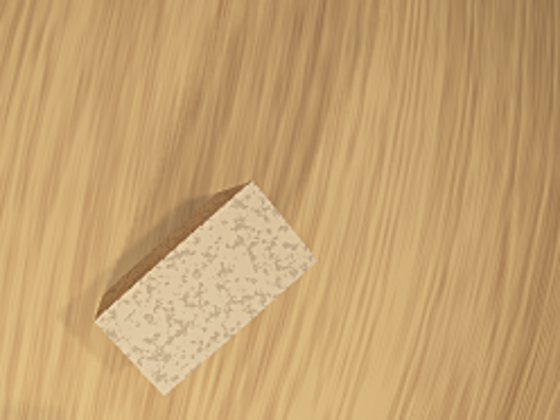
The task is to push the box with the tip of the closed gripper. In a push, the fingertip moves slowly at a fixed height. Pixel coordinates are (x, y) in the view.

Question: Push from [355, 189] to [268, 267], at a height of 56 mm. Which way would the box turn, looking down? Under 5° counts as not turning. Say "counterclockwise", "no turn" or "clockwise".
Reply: clockwise
